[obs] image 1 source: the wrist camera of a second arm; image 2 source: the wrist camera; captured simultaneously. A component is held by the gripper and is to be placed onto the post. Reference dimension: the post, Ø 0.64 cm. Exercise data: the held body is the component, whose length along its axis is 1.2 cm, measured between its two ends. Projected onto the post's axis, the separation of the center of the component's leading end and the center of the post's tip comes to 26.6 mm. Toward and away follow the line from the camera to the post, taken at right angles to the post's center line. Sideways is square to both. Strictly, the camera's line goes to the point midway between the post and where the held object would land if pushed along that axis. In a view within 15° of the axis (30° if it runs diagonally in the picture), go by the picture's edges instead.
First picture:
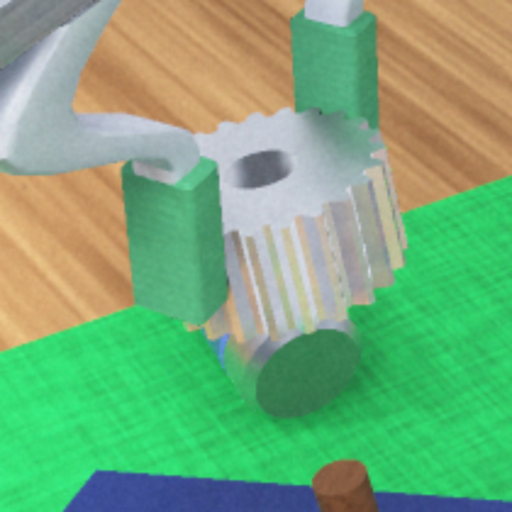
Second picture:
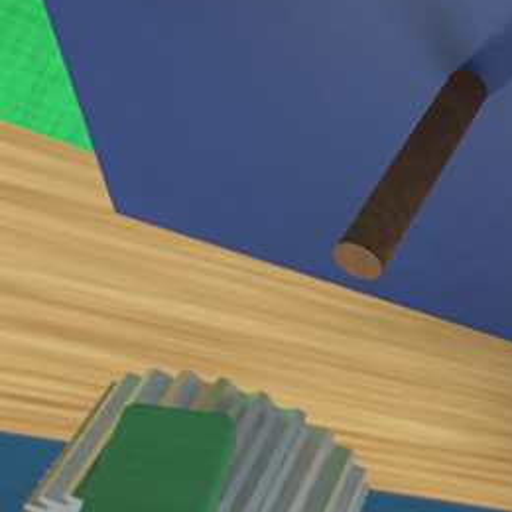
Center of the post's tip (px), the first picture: [339, 477]
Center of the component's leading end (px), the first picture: [285, 268]
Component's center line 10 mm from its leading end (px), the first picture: [265, 189]
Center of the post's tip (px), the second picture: [357, 261]
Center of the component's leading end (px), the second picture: [240, 446]
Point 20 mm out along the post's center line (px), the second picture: [272, 396]
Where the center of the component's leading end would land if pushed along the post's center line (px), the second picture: [360, 256]
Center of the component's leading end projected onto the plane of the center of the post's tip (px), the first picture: [346, 470]

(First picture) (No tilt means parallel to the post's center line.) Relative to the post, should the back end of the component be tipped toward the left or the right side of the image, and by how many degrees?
Toward the left side, 2 degrees

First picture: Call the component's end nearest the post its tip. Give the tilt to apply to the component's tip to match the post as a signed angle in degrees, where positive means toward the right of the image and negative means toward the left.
+2°

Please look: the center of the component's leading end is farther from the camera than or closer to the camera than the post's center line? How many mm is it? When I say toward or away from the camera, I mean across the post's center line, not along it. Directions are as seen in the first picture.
Farther, 0.8 mm

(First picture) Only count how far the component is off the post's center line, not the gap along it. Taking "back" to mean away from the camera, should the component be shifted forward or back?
forward

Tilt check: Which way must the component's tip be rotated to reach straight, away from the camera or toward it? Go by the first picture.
The tip must be rotated 3° toward the camera.

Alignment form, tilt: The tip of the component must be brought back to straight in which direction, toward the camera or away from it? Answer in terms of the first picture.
The tip must be brought back 3° toward the camera.

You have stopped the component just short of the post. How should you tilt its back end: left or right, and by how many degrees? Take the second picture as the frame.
Left, 4°

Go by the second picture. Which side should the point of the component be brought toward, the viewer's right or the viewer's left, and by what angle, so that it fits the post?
The viewer's right, 4°
